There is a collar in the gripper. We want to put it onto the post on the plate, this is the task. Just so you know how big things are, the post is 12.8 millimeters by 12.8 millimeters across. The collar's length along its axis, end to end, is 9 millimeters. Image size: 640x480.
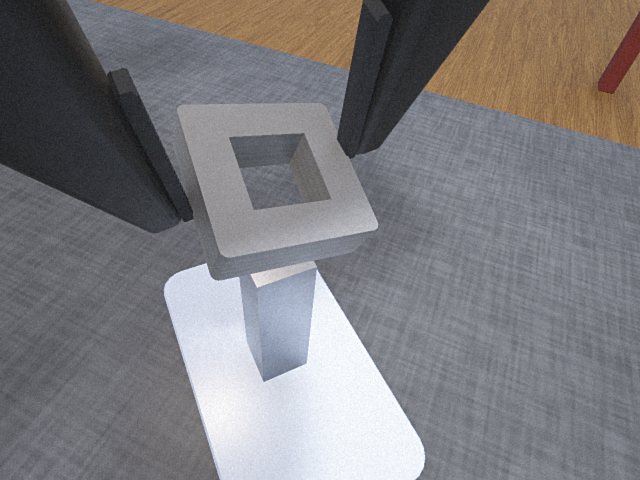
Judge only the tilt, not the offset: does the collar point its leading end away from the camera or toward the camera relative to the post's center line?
away
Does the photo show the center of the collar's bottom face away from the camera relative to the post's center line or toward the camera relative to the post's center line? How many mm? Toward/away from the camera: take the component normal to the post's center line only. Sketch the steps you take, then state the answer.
Leading end at (266, 198), post at (275, 253)
Gap along the axis ≈ 15.4 mm
Pushed straight on, it lands at (268, 254)
Its miss has a component of 0.5 px toward the camera
Scale that way ≈ 3.76 px/mm
Offset = 0.5 / 3.76 = 0.1 mm
=> toward, 0.1 mm
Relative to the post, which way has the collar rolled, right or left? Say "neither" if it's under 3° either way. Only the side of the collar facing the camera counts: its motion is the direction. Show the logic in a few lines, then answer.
Across its leading end, its midline runs from (190, 207) to (331, 189)
Matched to the post, that would run from (190, 209) to (330, 188)
So it's rolled about 2° left
=> neither
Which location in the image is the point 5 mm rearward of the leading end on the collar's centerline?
(274, 182)
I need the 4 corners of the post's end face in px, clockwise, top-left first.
(234, 241), (291, 224), (317, 266), (256, 287)
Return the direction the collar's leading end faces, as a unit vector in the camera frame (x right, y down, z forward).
[-0.36, 0.44, 0.82]
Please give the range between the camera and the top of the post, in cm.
8.6 cm
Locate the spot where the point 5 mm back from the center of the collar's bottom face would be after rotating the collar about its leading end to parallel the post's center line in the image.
(266, 175)
